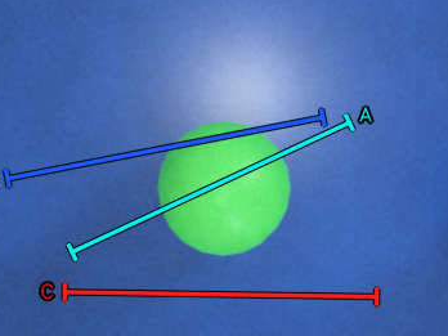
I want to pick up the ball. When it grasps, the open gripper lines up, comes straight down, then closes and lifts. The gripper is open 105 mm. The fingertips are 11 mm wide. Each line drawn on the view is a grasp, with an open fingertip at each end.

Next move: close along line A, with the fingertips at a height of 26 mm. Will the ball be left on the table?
No
